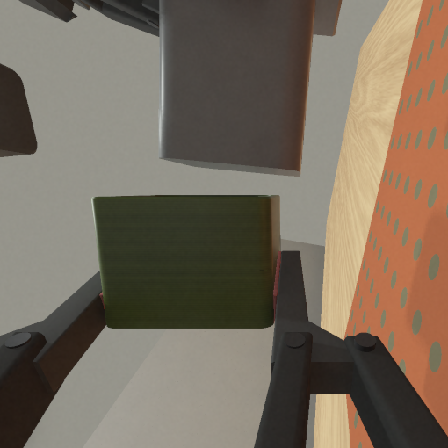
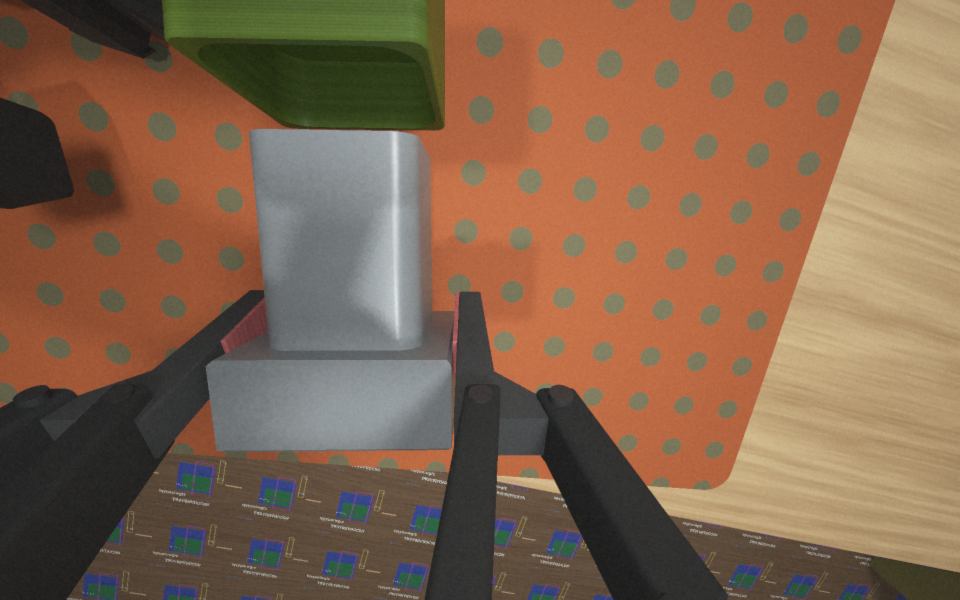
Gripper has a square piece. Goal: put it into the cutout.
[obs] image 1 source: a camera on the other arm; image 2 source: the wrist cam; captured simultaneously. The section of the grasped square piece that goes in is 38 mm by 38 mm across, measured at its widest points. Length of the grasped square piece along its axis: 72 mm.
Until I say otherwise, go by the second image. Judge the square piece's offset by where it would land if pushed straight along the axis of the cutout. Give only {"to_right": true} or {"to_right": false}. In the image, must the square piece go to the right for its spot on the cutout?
{"to_right": false}
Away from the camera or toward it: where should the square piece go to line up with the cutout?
Toward it
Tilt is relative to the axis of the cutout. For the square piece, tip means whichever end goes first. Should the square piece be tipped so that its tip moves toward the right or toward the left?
Its tip should move toward the right.
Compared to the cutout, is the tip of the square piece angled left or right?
Left.
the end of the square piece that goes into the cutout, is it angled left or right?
left
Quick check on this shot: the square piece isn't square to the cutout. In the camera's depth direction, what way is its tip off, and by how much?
Toward the camera, 5°
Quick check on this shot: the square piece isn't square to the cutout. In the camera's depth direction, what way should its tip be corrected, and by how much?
Away from the camera, 5°
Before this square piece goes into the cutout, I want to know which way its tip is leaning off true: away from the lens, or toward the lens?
Toward the lens
